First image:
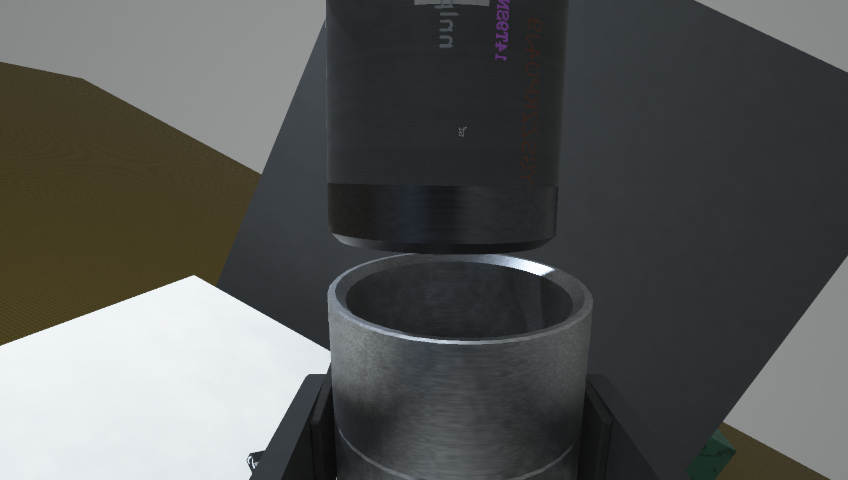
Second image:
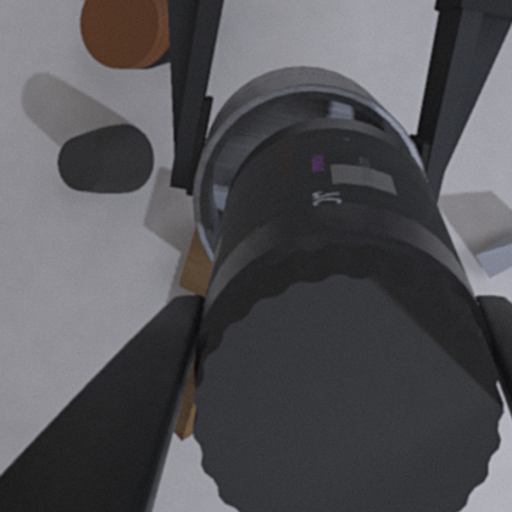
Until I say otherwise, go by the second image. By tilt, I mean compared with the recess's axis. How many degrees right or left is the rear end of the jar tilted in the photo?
2.2° left.

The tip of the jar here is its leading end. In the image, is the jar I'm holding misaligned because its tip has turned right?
Yes

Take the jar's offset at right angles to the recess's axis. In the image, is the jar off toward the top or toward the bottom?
Bottom

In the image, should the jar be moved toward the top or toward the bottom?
Top

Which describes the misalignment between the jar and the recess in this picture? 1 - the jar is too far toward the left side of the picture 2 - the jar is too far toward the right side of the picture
2

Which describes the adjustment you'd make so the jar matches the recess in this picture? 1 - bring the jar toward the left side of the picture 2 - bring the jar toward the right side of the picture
1

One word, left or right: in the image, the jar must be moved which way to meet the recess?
left

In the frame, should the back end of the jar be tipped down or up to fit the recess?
up

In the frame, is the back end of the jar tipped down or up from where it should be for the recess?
down
